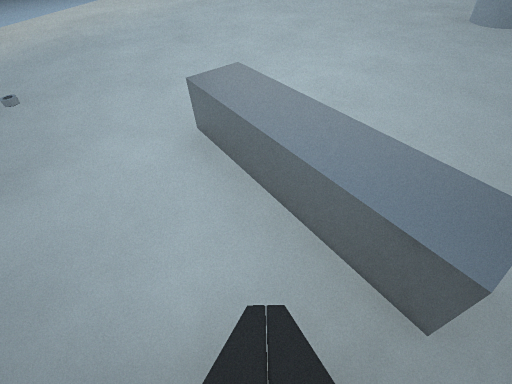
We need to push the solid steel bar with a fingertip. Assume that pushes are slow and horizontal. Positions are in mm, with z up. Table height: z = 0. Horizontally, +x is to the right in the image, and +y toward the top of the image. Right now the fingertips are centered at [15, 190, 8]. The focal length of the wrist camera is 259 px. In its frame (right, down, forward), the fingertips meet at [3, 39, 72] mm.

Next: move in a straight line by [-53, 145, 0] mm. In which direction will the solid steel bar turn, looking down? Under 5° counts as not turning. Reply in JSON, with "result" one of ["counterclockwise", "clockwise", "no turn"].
{"result": "no turn"}

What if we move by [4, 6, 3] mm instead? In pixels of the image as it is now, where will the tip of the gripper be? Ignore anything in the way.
[280, 306]
